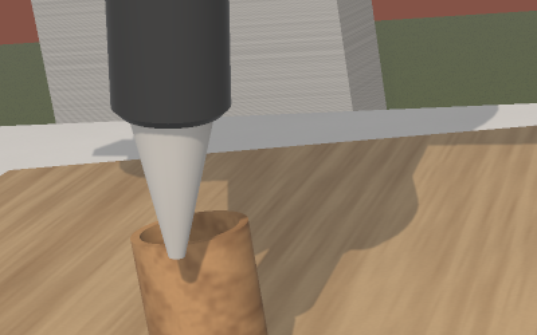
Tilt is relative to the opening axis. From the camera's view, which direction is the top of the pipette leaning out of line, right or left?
Right

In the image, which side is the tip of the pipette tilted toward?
Left

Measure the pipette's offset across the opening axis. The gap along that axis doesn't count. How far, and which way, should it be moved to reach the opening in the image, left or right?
2.3 mm right

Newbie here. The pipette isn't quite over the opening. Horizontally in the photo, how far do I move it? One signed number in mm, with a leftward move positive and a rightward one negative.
-2.3 mm

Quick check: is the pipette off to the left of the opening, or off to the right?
It's off to the left.

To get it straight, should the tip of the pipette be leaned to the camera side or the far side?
Lean it 8° to the camera side.

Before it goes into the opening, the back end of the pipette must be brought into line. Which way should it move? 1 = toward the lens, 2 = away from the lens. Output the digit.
2

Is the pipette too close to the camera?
Yes.

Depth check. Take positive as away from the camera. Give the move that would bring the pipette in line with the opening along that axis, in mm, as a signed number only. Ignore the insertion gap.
+13.2

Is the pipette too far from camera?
No
